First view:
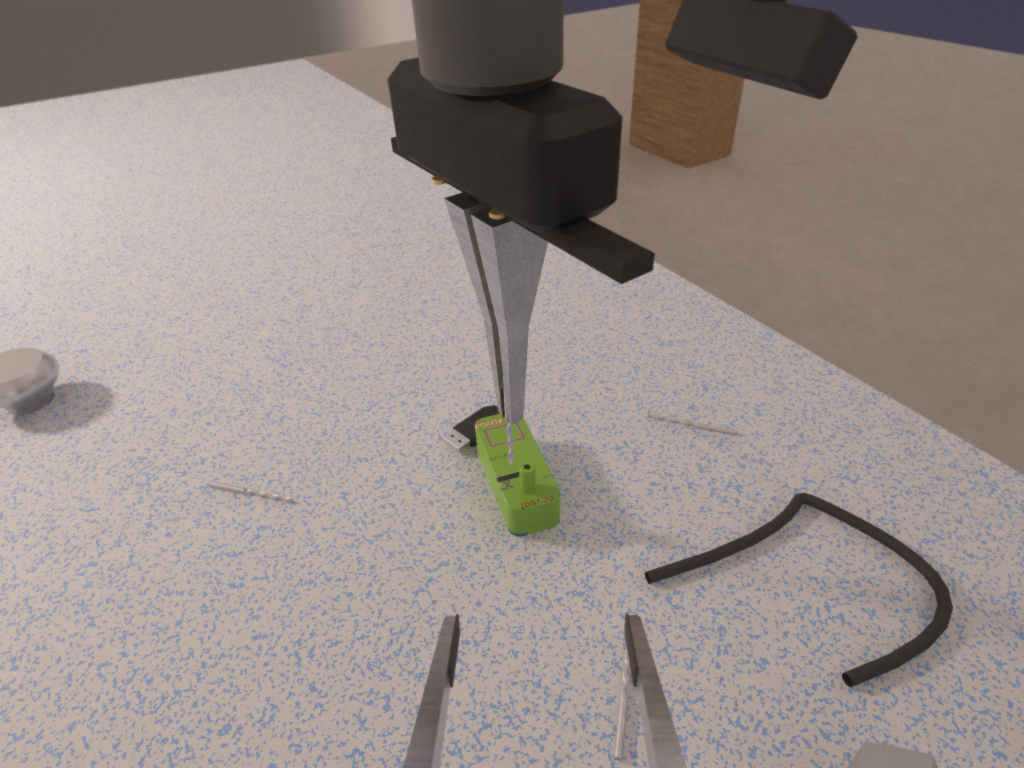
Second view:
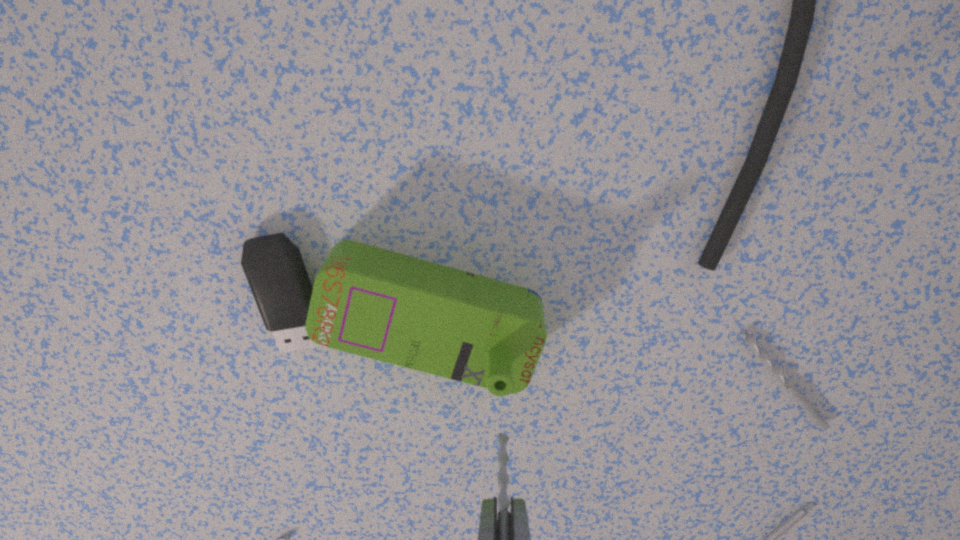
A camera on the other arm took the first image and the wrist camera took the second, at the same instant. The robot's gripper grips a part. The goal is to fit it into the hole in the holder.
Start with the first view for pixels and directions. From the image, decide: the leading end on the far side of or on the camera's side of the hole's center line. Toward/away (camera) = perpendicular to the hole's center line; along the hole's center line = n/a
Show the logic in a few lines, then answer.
The first view: leading end at (511, 462), hole at (527, 466)
The second view: leading end at (503, 435), hole at (500, 386)
Let g be the gap along the axis, d the offset away from the first view's camera, and s the offset to the right in the first view
s ≈ -7.4 mm
In the first view it looks 2.0 mm out along the axis: 0.69 g + 0.72 d + 0.01 s = 2.0
In the second view it looks 13.0 mm out along the axis: 0.57 g - 0.46 d - 0.68 s = 13.0
Solving: g = 9.2 mm, d = -5.9 mm
Answer: Camera's side
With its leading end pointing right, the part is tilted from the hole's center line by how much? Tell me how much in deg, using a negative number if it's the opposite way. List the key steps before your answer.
Leading end at (511, 462)
20 mm back along its center line: (509, 429)
If it were straight, that would be at (509, 430)
The difference has a component of 0.2 px right
At about 2.32 px/mm, that's 0.2 / 2.32 = 0.1 mm
Its back end leans asin(0.1 / 20) = 0° that way
Answer: 0
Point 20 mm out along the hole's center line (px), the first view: (526, 435)
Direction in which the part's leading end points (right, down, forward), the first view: [0.03, 0.77, 0.63]
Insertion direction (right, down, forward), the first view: [0.03, 0.77, 0.64]
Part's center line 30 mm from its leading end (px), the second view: (504, 521)
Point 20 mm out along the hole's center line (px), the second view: (500, 433)
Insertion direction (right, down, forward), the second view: [0.02, -0.42, 0.91]
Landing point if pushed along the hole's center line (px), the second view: (503, 414)
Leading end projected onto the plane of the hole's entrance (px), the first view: (511, 476)
